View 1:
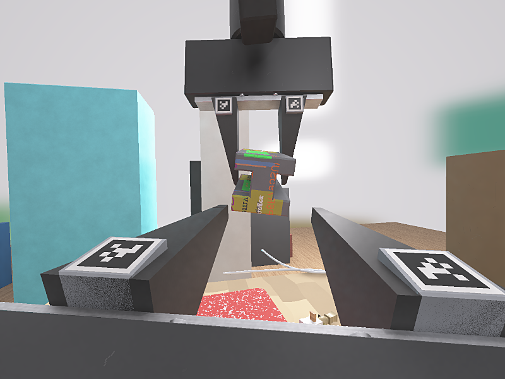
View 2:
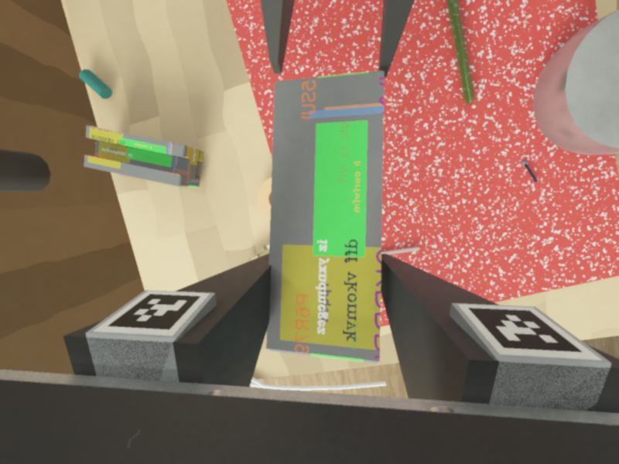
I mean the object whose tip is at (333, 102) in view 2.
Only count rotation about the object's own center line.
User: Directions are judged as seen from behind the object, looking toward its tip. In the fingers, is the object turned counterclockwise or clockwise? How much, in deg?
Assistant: counterclockwise, 7.2°
